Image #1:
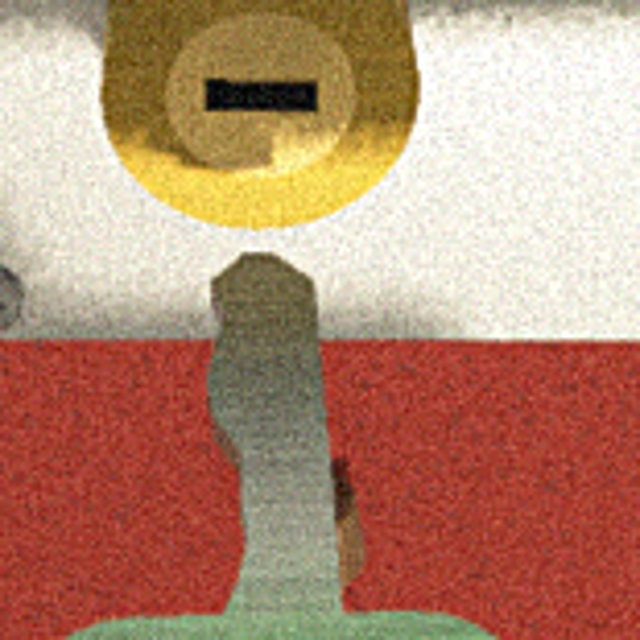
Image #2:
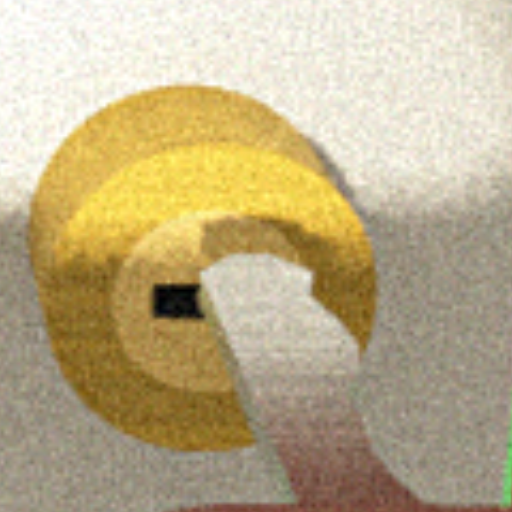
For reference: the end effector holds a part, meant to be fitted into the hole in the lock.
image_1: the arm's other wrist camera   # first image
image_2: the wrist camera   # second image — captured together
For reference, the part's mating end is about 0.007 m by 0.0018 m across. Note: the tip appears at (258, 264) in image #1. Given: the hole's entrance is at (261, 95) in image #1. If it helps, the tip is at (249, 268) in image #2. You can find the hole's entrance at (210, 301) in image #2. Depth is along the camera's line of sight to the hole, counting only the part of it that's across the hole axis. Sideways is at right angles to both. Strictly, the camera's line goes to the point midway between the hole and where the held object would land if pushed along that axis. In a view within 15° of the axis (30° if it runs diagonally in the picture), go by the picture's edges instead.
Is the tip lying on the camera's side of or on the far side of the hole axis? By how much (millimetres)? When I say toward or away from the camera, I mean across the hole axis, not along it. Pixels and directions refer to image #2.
camera's side, 5.8 mm
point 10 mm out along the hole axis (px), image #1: (265, 175)
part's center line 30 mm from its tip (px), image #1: (272, 596)
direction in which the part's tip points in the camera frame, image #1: [-0.06, -0.44, 0.89]
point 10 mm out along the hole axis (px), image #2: (236, 364)
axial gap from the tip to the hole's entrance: 10.5 mm
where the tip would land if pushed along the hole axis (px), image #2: (220, 208)
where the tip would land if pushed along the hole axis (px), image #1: (254, 177)
